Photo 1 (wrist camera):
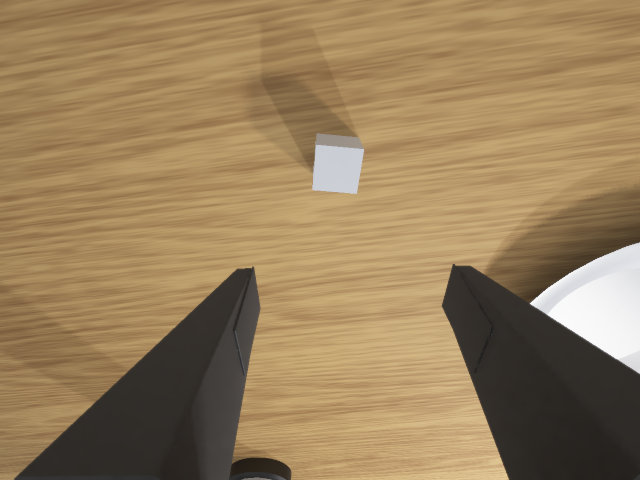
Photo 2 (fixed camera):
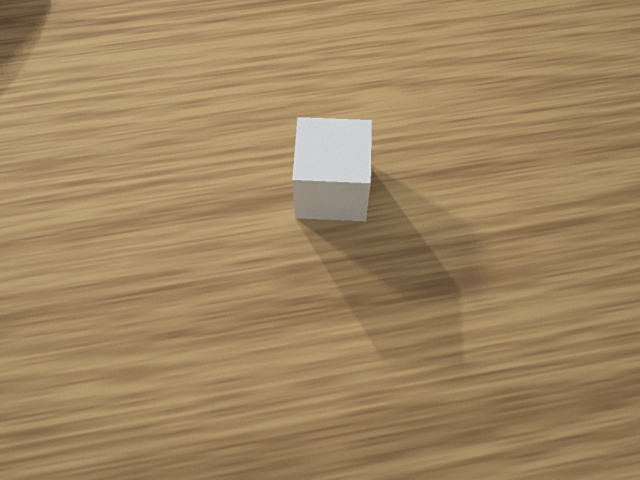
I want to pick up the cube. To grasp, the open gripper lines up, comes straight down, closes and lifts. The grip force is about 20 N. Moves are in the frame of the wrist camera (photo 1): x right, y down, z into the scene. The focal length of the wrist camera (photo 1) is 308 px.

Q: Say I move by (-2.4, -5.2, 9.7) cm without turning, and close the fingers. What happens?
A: A finger hits the cube on the way in.

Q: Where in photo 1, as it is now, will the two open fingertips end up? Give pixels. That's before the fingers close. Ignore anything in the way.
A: (250, 183) and (347, 182)

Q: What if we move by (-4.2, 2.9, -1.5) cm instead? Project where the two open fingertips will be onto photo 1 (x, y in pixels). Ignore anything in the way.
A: (95, 400) and (317, 397)

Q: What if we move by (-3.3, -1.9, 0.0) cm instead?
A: (158, 231) and (347, 229)

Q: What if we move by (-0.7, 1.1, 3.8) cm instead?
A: (258, 299) and (396, 297)

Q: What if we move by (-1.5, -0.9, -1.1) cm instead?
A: (199, 262) and (410, 260)

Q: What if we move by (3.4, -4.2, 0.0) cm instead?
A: (360, 158) and (549, 156)

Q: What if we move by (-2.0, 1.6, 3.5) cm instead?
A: (228, 311) and (368, 309)

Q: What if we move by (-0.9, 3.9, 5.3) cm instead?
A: (260, 349) and (384, 348)

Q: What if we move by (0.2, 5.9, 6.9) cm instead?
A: (287, 375) and (400, 374)
